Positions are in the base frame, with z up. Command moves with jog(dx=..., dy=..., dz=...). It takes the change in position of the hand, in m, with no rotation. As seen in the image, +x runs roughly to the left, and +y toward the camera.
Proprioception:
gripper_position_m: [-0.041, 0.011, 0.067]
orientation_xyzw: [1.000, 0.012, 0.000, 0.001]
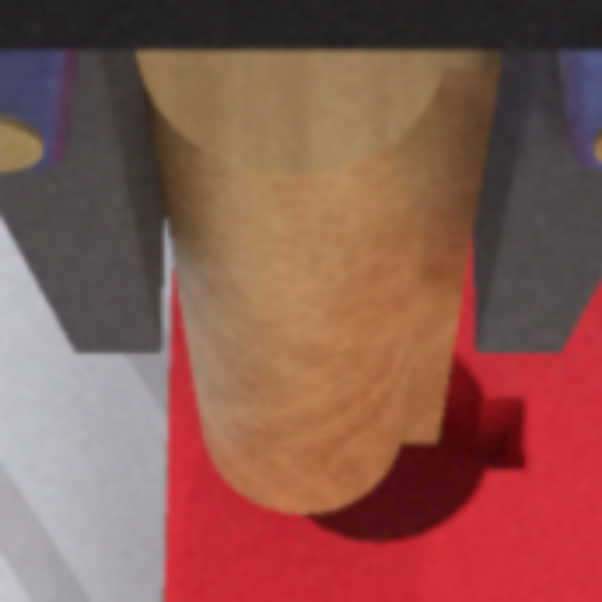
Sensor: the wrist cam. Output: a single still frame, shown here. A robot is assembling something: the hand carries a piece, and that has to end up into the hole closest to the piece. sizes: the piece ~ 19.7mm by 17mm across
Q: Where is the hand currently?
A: [-0.041, 0.011, 0.067]
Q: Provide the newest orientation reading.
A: [1.000, 0.012, 0.000, 0.001]
